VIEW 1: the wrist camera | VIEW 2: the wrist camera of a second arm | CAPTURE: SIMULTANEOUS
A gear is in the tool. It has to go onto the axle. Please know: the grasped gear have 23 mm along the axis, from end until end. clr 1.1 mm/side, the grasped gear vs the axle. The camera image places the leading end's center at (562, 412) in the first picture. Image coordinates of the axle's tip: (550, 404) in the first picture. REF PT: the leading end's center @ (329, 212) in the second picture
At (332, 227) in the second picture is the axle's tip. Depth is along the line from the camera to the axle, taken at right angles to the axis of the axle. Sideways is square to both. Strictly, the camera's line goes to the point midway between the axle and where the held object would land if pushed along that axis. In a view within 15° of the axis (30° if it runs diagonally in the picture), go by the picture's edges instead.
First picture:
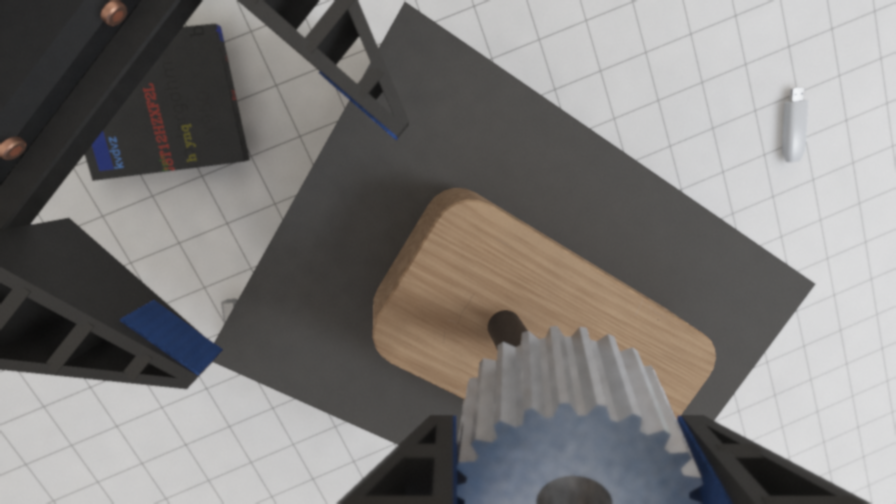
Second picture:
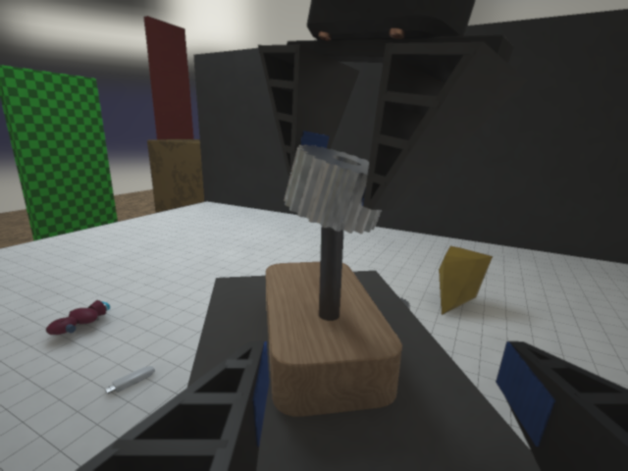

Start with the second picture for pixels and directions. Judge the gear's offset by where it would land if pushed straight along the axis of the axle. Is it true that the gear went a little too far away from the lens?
No
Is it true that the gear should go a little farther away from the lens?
Yes
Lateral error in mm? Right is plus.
-1.5 mm
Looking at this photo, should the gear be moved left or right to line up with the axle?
It should be moved right.
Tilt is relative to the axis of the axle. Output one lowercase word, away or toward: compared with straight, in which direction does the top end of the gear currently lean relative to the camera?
toward
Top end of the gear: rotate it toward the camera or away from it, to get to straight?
Away
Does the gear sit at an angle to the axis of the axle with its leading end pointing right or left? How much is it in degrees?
Left, 15°
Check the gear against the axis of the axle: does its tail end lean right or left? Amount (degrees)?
Right, 15°
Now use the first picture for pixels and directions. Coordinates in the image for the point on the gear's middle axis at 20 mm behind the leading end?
(572, 490)
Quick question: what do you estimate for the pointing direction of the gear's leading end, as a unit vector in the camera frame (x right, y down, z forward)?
[0.10, -0.37, 0.92]
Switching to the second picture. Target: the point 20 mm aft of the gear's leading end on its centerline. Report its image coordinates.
(344, 167)
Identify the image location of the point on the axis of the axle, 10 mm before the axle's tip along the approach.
(333, 205)
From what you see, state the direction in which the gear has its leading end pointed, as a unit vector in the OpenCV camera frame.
[-0.27, 0.88, 0.38]
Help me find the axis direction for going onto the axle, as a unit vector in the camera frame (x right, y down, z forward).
[-0.02, 0.96, 0.29]
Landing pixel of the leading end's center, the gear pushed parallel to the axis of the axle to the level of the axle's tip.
(329, 228)
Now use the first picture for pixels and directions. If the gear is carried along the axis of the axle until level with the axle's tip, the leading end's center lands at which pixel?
(551, 394)
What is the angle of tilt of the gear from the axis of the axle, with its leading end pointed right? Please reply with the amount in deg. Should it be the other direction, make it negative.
16
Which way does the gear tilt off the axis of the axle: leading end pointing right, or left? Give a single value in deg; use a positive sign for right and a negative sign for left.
16
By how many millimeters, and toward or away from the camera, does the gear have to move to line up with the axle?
1.9 mm away from the camera.
